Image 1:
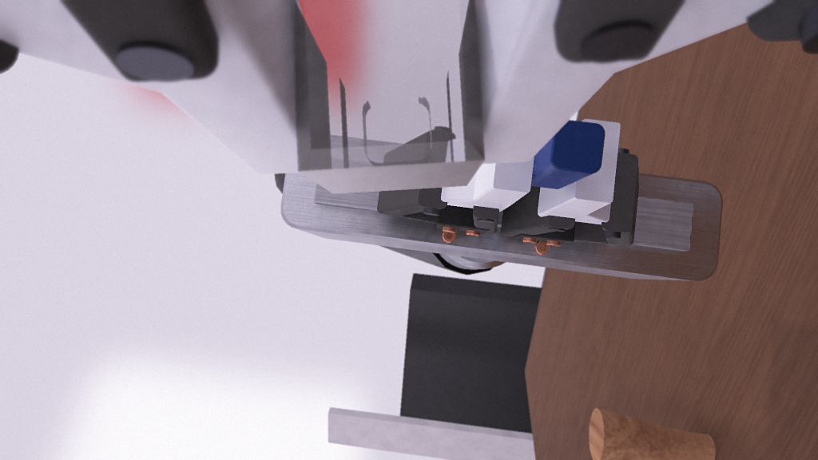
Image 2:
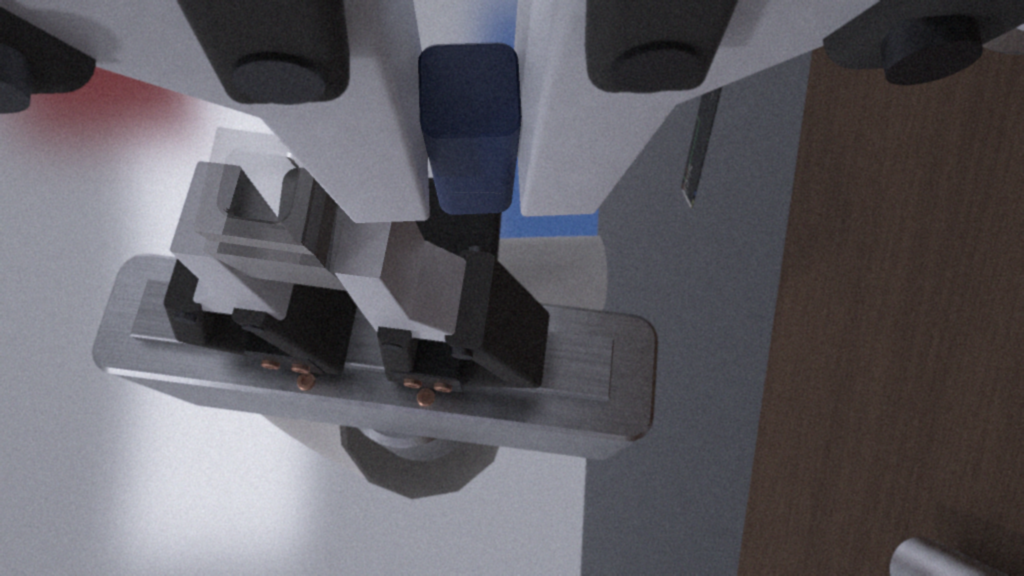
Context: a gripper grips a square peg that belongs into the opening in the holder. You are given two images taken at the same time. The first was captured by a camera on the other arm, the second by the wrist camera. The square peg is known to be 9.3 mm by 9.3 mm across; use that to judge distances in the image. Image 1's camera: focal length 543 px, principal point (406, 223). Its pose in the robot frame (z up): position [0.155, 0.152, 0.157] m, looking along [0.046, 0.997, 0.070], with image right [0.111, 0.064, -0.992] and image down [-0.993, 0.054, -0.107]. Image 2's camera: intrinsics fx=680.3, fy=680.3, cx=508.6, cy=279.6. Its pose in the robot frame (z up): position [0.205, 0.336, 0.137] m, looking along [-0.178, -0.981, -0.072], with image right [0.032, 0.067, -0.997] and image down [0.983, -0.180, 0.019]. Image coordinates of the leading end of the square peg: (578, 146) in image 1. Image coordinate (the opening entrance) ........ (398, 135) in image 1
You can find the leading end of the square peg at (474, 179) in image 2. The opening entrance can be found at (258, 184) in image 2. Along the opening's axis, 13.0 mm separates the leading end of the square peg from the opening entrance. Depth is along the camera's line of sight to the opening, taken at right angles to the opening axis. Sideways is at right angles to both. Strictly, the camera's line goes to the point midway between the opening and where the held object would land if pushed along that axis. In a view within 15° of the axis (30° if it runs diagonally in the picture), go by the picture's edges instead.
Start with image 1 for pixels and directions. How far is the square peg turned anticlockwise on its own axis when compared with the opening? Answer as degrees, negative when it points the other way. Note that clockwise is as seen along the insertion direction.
10.7
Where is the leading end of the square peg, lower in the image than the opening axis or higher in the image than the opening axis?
higher
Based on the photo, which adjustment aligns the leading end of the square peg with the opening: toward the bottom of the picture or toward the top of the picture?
down
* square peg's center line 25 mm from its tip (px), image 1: (546, 167)
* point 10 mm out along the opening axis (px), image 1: (400, 147)
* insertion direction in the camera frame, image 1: [-0.03, -0.05, -1.00]
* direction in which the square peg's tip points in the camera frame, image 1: [-0.03, -0.05, -1.00]
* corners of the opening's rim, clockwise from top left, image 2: (231, 147), (299, 157), (286, 222), (217, 212)
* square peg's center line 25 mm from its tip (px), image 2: (469, 91)
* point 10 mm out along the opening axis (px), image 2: (233, 160)
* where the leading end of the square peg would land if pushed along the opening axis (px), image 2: (476, 207)
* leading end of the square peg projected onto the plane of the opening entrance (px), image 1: (601, 130)
